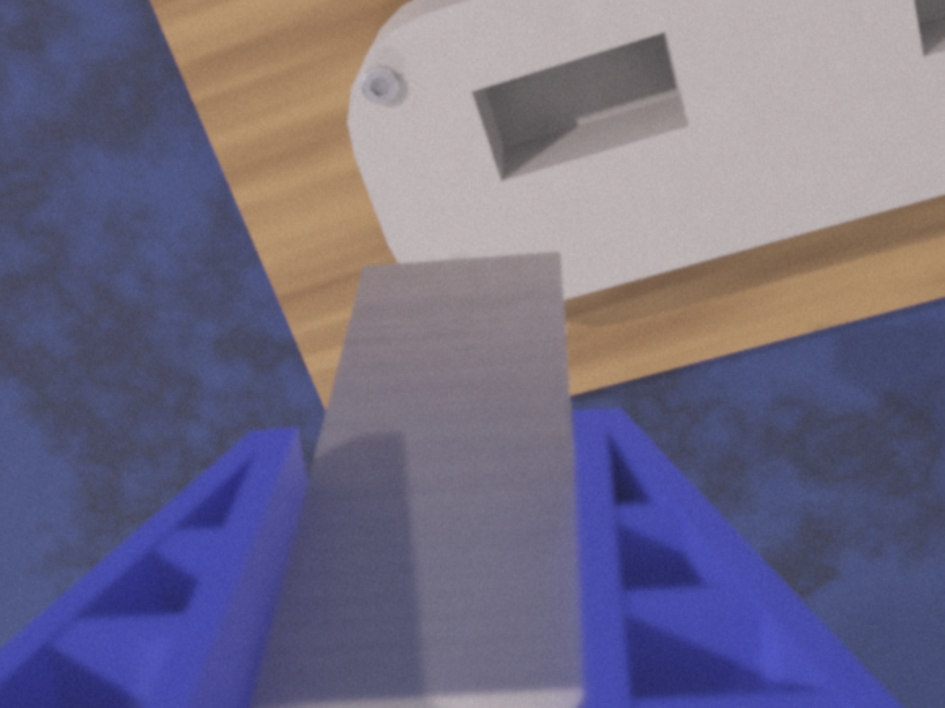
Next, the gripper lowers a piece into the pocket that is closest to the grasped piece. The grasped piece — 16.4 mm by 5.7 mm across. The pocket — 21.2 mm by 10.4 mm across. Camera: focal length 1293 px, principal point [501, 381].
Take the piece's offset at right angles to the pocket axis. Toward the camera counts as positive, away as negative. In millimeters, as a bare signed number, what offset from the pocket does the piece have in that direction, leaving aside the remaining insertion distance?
-5.6
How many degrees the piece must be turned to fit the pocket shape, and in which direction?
13° counterclockwise
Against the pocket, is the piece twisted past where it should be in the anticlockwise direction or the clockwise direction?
clockwise
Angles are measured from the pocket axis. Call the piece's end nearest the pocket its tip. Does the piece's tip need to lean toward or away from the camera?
It needs to lean away from the camera.
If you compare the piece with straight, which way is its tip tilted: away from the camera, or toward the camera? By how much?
Toward the camera, 2 degrees
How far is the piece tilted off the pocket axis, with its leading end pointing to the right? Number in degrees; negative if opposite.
-1
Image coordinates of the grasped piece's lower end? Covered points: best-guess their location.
[465, 285]
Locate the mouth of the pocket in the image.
[580, 108]
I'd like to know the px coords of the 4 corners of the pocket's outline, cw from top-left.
[471, 91], [665, 31], [689, 126], [501, 181]
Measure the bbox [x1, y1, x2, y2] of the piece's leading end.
[373, 256, 555, 314]
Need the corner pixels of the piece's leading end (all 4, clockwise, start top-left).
[373, 269], [552, 256], [555, 302], [380, 314]
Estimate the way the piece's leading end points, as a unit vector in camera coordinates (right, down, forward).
[0.01, -0.49, 0.87]
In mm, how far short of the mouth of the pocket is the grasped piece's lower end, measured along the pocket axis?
35.6 mm
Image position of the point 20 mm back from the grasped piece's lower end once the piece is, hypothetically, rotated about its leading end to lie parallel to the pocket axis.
[450, 397]
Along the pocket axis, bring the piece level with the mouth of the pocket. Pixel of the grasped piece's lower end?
[482, 157]
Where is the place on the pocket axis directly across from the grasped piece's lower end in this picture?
[592, 226]
